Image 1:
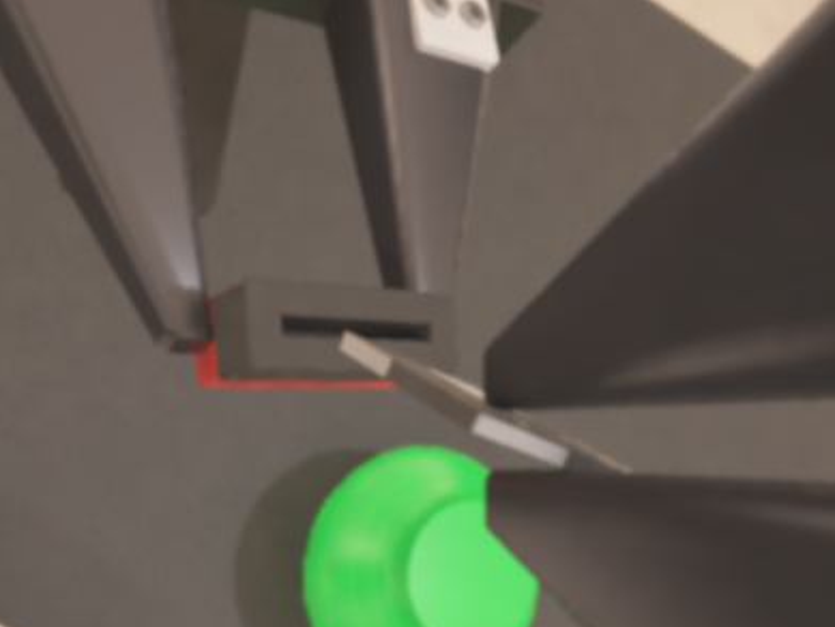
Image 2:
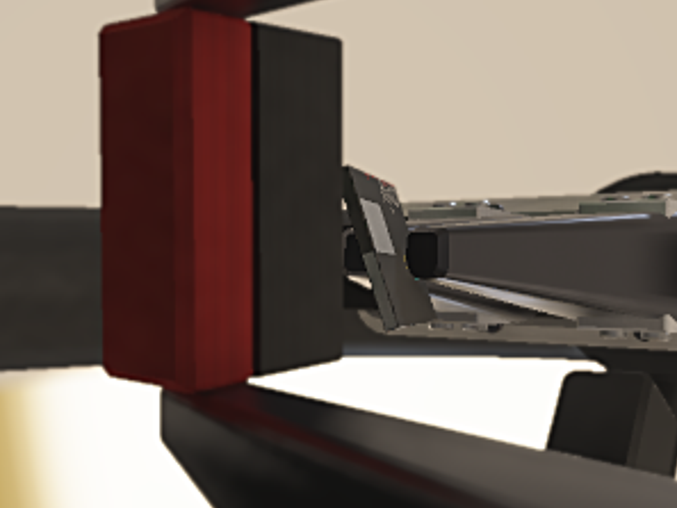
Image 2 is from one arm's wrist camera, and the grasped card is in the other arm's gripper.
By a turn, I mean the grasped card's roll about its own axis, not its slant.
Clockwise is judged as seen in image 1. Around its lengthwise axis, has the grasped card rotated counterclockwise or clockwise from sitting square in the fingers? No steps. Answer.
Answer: Clockwise

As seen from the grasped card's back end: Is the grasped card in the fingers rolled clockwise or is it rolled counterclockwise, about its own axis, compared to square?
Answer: Clockwise

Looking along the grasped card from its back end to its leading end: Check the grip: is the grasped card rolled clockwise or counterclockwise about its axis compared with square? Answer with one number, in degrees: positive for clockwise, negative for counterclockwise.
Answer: 18
